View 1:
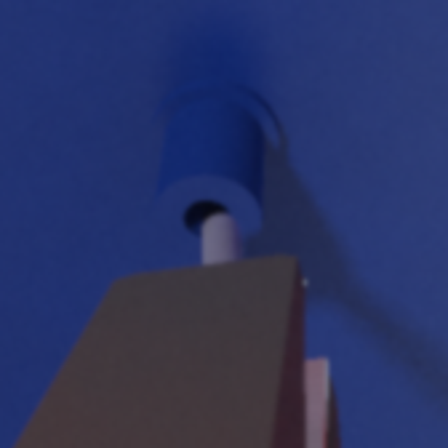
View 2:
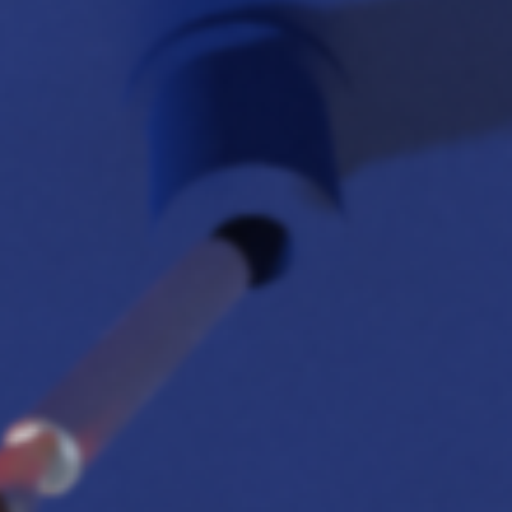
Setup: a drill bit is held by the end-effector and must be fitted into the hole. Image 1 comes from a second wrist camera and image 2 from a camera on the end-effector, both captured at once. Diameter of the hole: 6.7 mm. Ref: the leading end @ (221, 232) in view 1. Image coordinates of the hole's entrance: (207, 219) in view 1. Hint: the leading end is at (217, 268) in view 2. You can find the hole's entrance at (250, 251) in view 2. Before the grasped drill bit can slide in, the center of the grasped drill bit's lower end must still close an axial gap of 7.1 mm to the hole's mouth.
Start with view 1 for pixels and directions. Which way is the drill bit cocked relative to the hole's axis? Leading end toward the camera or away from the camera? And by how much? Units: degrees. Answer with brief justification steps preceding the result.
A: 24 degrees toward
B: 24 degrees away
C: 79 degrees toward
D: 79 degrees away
Leading end at (221, 232)
10 mm back along its center line: (222, 251)
If it were straight, that would be at (217, 280)
The difference has a component of 25.0 px toward the camera
At about 6.2 px/mm, that's 25.0 / 6.2 = 4.0 mm
Its rear end leans asin(4.0 / 10) = 24° that way, so its leading end points away from the camera
Final answer: B
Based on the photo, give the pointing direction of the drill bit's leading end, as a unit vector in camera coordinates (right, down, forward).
[-0.11, -0.06, 0.99]
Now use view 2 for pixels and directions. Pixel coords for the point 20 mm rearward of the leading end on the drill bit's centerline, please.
(114, 380)
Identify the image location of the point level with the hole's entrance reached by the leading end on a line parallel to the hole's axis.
(214, 217)
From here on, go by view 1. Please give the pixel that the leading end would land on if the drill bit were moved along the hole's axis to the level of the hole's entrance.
(223, 200)
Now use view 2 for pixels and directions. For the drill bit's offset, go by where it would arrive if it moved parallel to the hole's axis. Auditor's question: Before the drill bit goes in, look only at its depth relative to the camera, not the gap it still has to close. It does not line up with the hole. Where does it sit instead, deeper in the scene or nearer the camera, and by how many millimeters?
Nearer the camera, 3.2 mm
